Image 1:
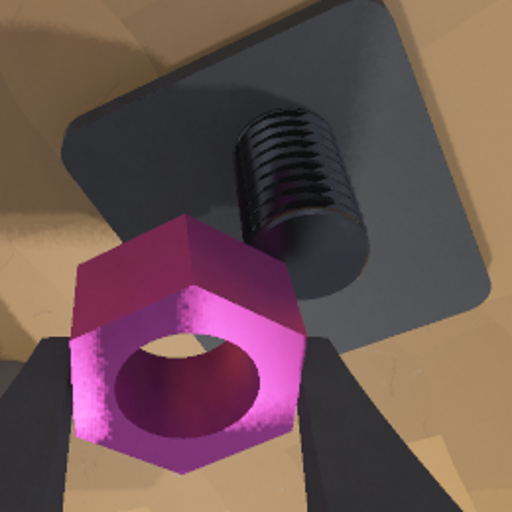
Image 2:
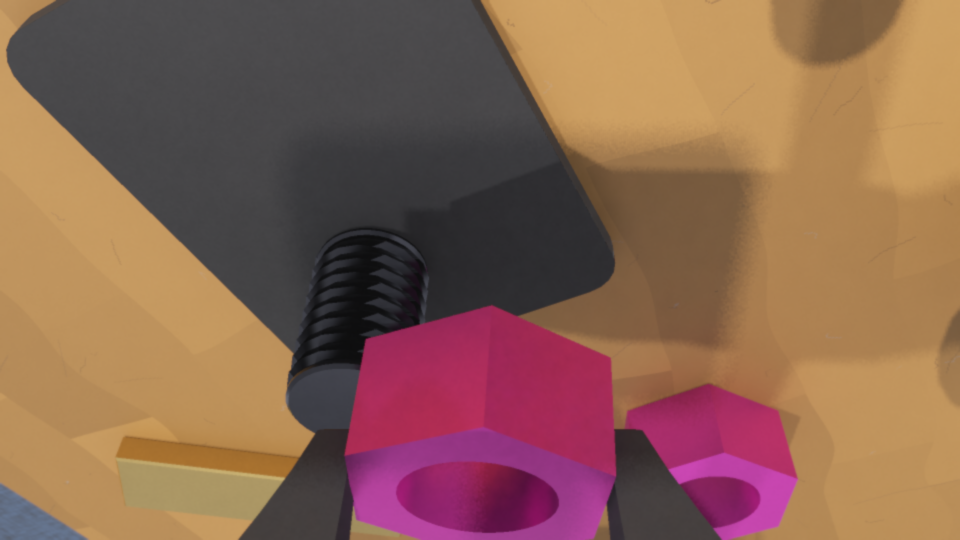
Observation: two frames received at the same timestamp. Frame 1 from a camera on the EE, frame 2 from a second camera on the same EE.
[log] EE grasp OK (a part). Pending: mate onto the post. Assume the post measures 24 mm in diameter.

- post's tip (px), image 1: x=308, y=259
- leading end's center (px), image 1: x=180, y=310
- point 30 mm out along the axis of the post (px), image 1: x=338, y=390
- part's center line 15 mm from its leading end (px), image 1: x=185, y=365
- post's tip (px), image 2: x=349, y=407
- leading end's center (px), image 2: x=485, y=384
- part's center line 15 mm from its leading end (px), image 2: x=479, y=467
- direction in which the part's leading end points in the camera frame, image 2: [0.06, -0.77, 0.64]
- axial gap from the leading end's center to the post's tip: 2.6 mm
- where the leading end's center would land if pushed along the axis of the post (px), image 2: x=485, y=372
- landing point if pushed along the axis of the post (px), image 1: x=180, y=300
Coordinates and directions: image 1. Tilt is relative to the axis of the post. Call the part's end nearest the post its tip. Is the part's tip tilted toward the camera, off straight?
No.
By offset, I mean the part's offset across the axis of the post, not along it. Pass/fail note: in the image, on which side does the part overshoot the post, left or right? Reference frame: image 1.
Left
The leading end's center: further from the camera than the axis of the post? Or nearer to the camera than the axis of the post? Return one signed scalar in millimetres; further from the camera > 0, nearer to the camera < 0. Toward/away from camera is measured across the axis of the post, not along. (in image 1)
+7.1
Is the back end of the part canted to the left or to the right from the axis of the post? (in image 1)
right
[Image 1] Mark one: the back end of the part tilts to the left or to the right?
right
